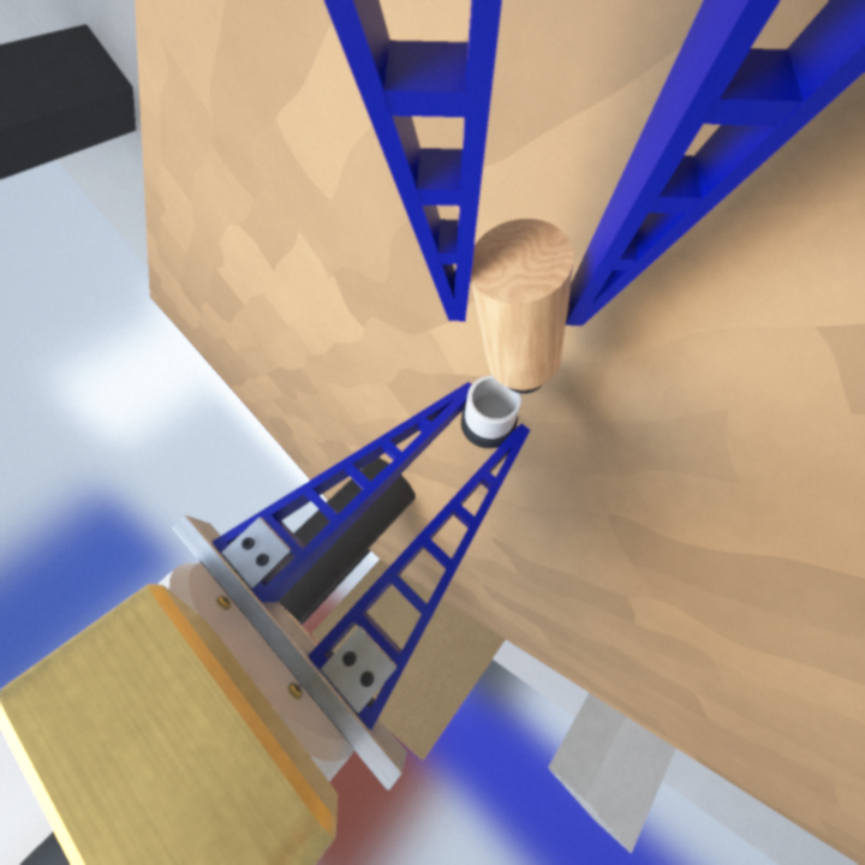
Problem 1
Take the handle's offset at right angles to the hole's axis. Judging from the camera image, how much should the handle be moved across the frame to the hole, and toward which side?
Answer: 7.5 mm toward the left
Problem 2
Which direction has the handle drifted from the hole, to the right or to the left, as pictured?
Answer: It has drifted to the right.
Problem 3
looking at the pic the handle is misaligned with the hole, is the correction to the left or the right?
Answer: to the left
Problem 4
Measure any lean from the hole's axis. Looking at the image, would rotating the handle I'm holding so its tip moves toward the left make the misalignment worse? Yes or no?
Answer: No
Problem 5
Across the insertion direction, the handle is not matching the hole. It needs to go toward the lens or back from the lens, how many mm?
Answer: Toward the lens, 9.2 mm.
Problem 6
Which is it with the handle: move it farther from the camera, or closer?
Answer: Move it closer to the camera, 9.2 mm.
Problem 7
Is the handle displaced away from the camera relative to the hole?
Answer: Yes
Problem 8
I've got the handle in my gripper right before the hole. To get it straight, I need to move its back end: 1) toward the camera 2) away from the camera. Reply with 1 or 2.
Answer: 2
